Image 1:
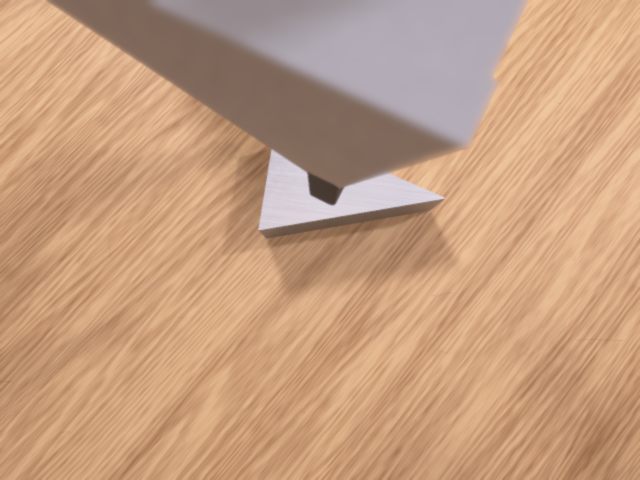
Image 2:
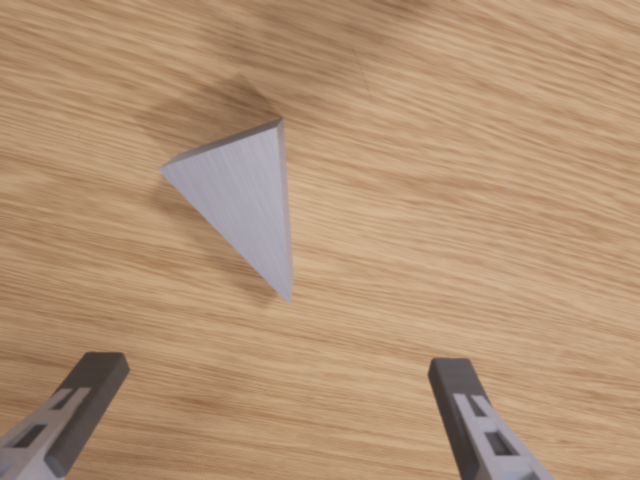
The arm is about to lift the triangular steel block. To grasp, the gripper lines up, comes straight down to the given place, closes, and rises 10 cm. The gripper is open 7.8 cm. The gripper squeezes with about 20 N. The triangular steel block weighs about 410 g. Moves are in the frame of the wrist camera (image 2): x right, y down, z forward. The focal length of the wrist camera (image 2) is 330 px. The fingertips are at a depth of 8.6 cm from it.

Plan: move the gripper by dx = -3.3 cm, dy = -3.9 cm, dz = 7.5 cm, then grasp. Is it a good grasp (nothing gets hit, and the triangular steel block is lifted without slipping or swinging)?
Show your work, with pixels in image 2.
Open fingertips: (149, 224) and (309, 227)
Their height above the table: 1.1 cm
Way in: clear.
The fingers overlap it by 1.3 cm from their tips.
Width at the pads: 2.6 cm
Once gripped, the pads press on it about 15° from head-on.
Weight: about 410 g
Center of mass: (249, 199), 1.5 cm horizontally from the middle of where it's gripped
The pads can hold that.
Answer: Yes.

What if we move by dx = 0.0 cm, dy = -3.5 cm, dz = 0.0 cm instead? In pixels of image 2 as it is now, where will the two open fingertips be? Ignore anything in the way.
(128, 227) and (428, 232)
